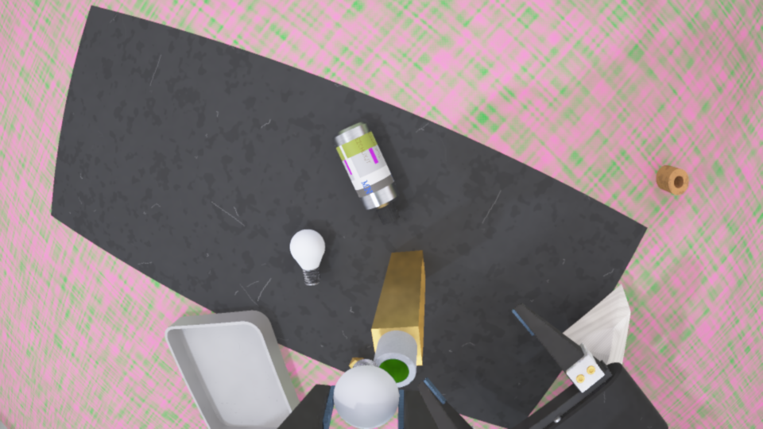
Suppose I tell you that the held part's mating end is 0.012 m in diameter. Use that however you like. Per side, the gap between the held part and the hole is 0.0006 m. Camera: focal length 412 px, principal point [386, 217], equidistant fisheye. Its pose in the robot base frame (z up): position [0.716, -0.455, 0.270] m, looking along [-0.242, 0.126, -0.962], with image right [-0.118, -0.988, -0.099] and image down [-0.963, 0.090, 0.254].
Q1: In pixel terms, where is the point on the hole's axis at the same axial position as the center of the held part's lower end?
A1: [393, 373]
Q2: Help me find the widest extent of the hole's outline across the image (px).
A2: 31
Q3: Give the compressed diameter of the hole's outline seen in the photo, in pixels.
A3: 24
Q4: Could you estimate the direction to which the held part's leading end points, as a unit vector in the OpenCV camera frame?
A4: [-0.06, -0.01, 1.00]
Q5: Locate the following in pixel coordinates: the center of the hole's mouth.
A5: [393, 371]
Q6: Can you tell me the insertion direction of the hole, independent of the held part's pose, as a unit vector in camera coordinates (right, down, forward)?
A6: [0.10, -0.25, 0.96]
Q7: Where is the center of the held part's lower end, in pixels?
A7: [365, 371]
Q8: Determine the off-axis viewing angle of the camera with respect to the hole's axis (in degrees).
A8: 36
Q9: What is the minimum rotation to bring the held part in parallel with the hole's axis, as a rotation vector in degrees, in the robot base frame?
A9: [-11, -13, 0]
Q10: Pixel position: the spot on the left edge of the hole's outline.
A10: [378, 368]
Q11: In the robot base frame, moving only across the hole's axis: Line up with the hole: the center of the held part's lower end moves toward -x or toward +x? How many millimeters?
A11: 1.8 mm -x
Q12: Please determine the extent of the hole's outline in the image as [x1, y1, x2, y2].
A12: [378, 358, 409, 383]
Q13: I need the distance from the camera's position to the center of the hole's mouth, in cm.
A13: 18.0 cm
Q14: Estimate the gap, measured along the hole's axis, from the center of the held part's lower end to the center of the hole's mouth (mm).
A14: 1.7
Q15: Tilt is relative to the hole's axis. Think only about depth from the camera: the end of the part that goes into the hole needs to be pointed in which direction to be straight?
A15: Toward the camera
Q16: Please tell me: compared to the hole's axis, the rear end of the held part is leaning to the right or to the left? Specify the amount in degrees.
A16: 7° right
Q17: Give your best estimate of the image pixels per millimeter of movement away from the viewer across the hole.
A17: 1.8
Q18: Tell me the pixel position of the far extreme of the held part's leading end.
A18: [363, 383]
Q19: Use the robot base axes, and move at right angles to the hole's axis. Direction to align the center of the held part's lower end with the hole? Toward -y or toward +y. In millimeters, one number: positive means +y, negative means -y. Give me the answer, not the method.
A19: -11.8
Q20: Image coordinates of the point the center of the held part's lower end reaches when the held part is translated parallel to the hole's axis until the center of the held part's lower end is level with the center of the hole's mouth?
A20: [366, 368]
